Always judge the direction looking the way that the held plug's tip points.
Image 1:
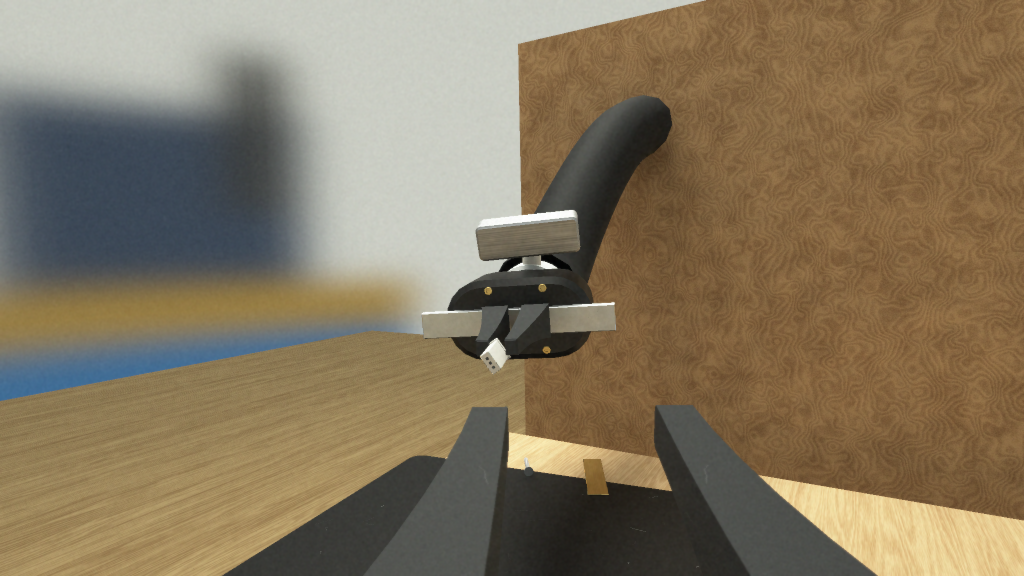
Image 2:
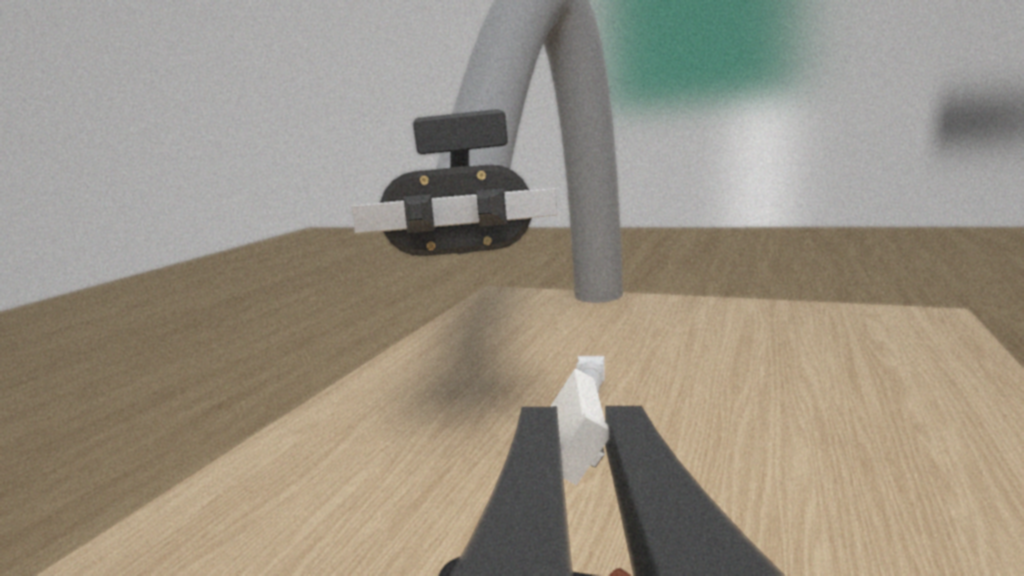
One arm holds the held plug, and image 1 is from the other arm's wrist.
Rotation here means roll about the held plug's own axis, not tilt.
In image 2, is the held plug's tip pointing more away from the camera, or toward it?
Away
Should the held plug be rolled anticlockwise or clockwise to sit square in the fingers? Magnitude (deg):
Anticlockwise, 32 deg
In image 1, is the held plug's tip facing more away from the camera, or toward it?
Toward
